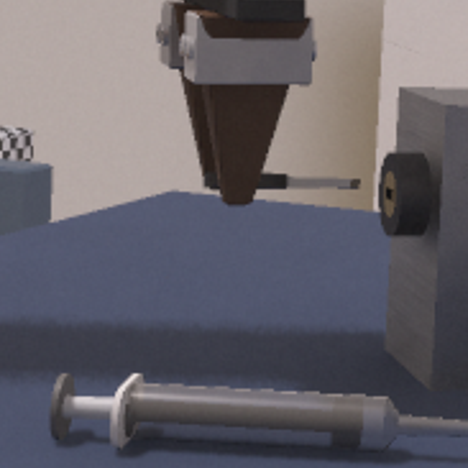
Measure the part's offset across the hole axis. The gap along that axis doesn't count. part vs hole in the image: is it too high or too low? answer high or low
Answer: high
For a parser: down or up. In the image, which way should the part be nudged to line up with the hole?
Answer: down
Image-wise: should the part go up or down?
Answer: Down
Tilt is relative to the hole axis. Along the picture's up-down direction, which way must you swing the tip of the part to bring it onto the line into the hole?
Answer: Upward
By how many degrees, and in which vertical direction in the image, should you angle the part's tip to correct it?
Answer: 2° up
